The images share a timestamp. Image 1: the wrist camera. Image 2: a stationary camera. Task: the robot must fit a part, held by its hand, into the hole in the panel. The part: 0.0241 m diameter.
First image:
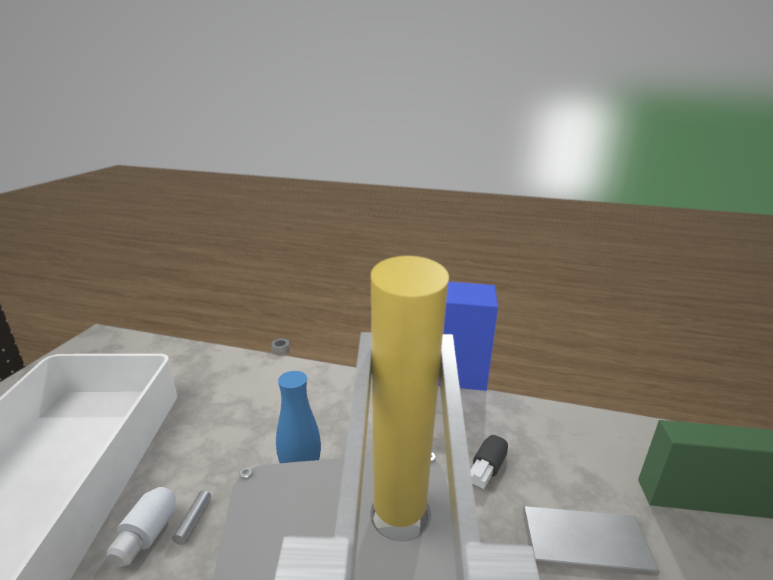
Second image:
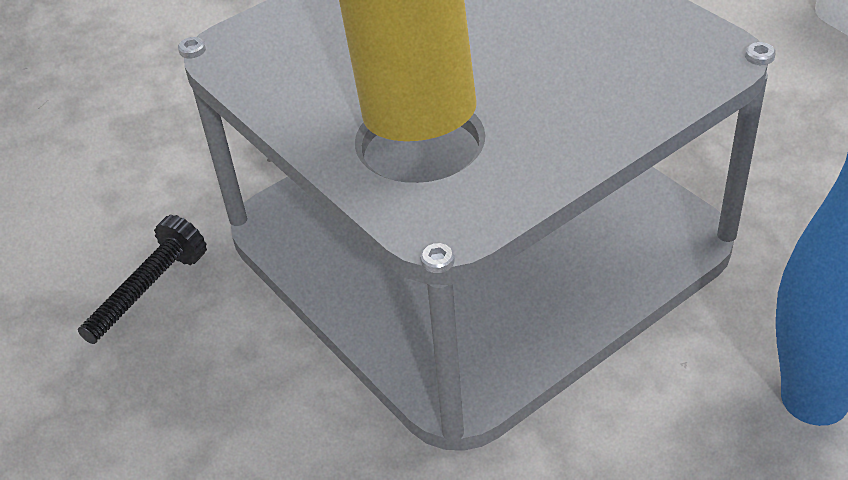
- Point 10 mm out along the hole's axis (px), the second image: [416, 101]
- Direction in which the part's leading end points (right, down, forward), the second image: [0.13, 0.76, 0.63]
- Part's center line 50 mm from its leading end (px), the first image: [403, 426]
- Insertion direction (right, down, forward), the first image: [-0.02, 0.90, 0.44]
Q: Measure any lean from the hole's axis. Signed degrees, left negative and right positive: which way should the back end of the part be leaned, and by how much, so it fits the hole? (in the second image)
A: +3.1°
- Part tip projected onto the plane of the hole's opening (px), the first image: [399, 513]
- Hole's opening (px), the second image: [419, 138]
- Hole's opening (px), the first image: [400, 513]
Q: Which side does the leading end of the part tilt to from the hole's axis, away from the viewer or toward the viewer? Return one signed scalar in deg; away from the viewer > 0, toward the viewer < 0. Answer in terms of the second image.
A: -6.6
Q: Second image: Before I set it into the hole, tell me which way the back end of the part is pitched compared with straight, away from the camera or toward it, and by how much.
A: Away from the camera by 6.6°
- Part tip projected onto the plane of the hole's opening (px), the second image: [421, 137]
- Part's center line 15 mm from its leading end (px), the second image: [409, 45]
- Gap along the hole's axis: 7.9 mm
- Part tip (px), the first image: [400, 501]
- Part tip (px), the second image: [419, 108]
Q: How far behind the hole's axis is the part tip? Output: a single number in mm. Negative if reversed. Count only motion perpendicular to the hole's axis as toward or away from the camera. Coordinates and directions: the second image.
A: 0.3
